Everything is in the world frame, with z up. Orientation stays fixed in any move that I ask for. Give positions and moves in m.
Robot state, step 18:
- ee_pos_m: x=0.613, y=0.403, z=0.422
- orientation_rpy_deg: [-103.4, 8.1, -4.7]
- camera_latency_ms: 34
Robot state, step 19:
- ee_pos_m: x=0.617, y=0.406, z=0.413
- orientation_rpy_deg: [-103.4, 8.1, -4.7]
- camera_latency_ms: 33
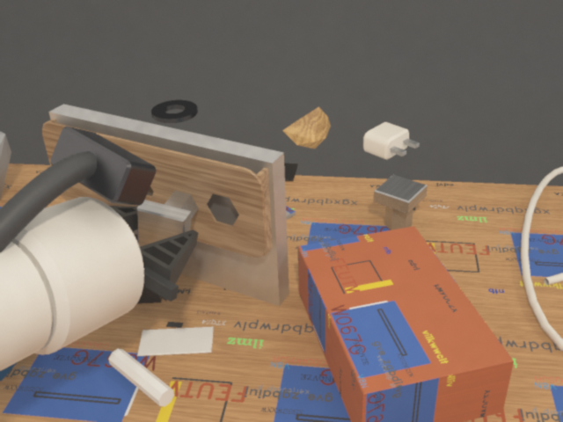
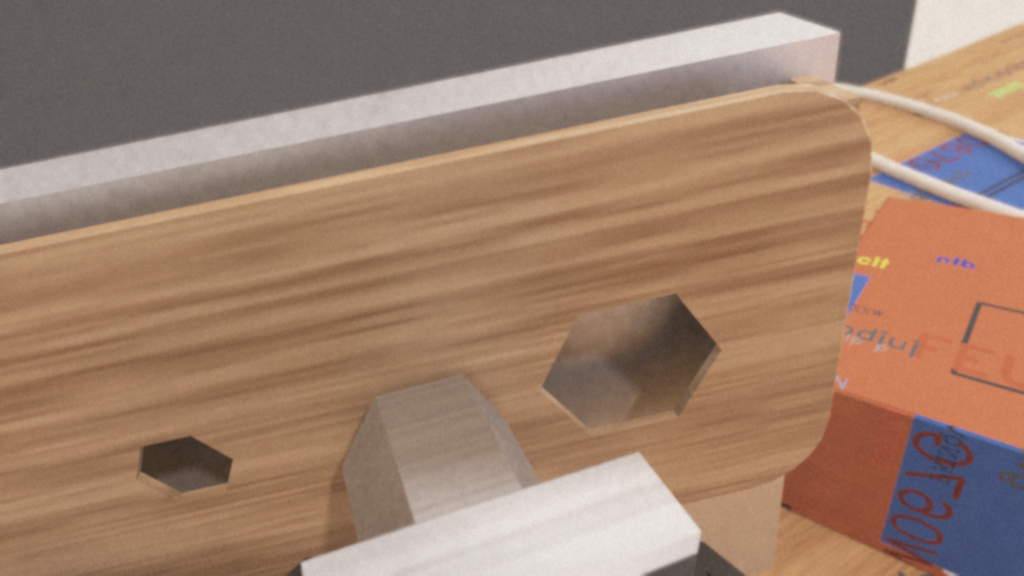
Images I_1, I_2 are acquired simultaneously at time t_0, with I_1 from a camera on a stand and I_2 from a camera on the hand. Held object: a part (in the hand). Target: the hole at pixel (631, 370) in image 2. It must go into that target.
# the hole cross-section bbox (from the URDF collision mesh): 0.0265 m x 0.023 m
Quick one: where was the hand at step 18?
x=0.613, y=0.403, z=0.422
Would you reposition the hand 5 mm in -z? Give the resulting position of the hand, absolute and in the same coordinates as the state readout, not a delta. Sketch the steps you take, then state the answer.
Now at x=0.617, y=0.406, z=0.413
Move by x=0.000, y=0.000, z=-0.005
x: 0.617 + 0.000 = 0.617
y: 0.406 + 0.000 = 0.406
z: 0.413 - 0.005 = 0.408
=> x=0.617, y=0.406, z=0.408
